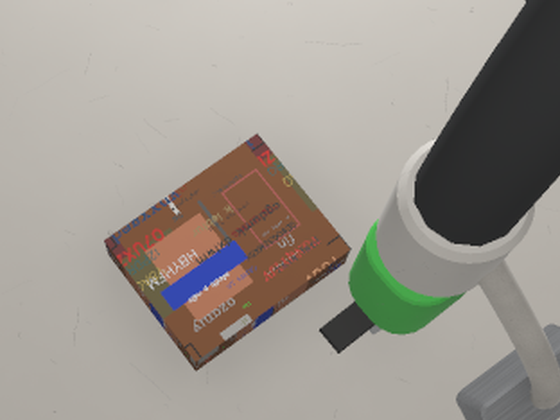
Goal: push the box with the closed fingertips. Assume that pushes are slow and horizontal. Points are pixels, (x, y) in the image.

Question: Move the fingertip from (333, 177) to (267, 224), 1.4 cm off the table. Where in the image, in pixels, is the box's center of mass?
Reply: (226, 251)

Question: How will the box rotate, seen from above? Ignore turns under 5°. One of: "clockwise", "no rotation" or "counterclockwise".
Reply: no rotation
